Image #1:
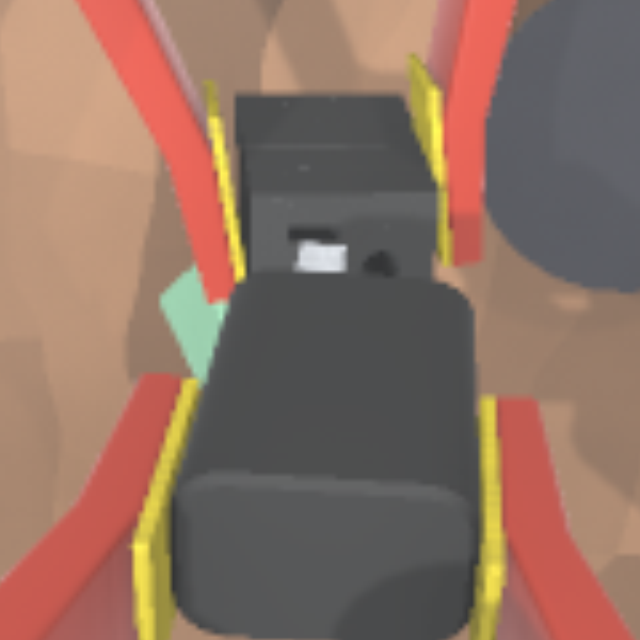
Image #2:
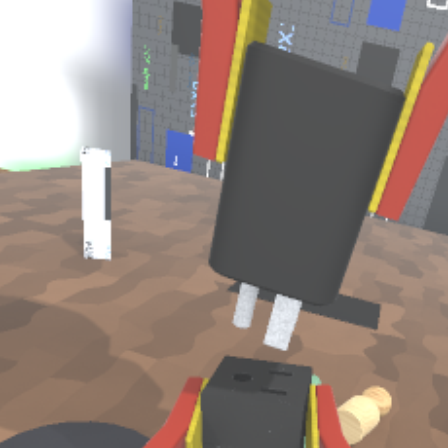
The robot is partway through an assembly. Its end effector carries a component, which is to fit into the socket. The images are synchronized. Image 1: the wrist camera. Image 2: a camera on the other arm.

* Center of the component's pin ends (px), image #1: (357, 288)
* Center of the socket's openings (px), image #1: (344, 269)
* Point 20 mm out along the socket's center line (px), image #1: (361, 338)
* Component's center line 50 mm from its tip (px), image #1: (331, 499)
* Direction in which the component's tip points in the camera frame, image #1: [0.01, -0.54, 0.84]
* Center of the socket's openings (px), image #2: (261, 379)
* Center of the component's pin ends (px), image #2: (261, 331)
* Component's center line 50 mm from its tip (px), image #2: (313, 132)
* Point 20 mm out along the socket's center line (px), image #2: (264, 317)
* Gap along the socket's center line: 18.8 mm
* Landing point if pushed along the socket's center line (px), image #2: (258, 391)
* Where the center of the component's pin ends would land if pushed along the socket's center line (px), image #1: (341, 225)

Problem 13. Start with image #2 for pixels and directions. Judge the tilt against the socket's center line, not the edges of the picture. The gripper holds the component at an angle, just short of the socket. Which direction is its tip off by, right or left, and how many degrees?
Left, 11 degrees

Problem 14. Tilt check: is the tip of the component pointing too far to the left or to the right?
left

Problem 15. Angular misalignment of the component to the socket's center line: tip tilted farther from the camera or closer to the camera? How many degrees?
Farther, 5 deg

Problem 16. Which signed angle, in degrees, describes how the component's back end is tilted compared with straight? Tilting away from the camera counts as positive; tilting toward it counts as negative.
-5°

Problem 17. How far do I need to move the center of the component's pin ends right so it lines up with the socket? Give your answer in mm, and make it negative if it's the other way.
0.6

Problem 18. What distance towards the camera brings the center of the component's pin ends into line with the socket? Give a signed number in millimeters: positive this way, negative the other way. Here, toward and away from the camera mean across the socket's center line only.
-8.1

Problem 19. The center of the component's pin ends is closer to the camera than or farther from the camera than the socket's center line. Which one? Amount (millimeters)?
Closer, 8.1 mm

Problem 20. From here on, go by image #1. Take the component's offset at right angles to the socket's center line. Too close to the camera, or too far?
Too close.

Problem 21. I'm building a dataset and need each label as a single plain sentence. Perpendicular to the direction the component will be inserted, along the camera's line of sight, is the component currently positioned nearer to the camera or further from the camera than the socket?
It is positioned nearer to the camera.
